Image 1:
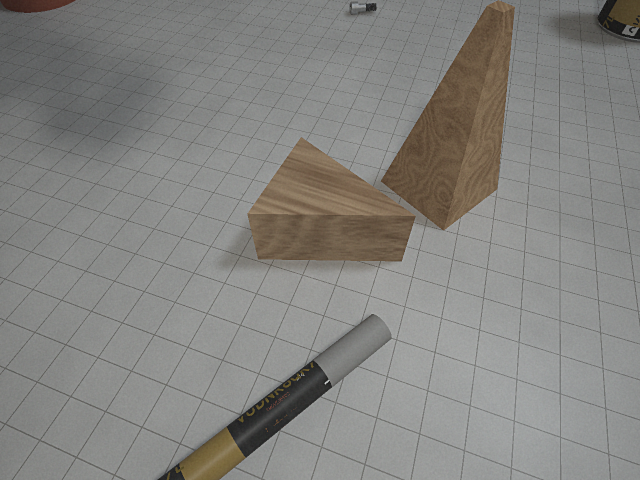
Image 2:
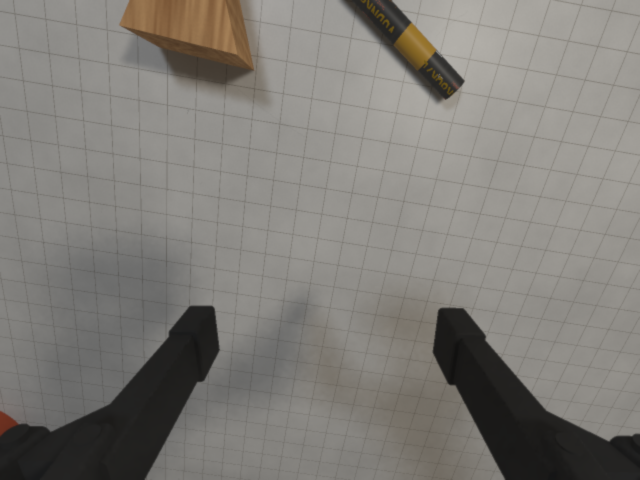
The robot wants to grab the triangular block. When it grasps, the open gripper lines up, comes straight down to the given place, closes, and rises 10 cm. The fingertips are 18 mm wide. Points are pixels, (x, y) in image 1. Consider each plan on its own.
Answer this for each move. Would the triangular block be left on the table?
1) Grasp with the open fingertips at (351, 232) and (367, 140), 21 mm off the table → Yes.
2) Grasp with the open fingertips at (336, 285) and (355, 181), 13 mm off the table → No.
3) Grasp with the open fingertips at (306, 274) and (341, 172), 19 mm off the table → No.
